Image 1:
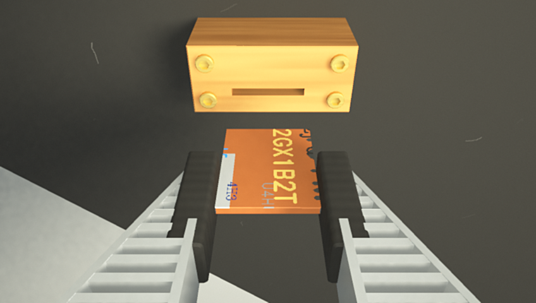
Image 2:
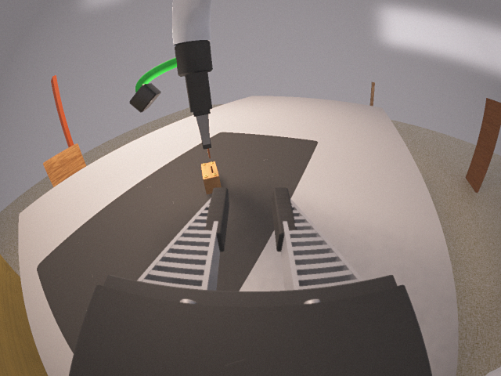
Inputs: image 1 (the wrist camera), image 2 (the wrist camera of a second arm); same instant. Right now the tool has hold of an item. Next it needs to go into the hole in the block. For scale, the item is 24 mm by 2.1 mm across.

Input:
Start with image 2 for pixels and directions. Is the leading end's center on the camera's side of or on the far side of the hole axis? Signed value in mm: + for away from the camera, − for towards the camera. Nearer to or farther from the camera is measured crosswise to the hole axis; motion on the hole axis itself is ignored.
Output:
0
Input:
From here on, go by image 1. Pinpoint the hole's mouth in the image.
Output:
(268, 92)
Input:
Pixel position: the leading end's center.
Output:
(268, 131)
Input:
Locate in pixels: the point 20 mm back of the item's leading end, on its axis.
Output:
(268, 176)
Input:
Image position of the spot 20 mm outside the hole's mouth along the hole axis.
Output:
(268, 124)
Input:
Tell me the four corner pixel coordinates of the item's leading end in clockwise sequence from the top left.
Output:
(226, 128), (309, 128), (309, 134), (227, 134)
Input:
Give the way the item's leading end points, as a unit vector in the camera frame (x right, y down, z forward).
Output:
[0.00, -0.60, 0.80]
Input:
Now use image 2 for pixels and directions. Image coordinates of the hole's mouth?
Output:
(211, 169)
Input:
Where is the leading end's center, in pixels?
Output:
(209, 155)
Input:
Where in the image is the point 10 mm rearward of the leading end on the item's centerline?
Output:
(208, 149)
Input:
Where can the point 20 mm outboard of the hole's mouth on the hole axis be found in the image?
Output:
(209, 158)
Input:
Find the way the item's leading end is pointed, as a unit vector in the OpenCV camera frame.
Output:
[0.07, 0.83, 0.55]
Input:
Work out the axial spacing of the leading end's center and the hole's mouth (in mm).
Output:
24
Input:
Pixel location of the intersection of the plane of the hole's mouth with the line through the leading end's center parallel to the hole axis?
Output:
(211, 169)
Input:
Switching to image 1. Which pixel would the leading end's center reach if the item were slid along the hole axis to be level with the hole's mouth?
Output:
(268, 92)
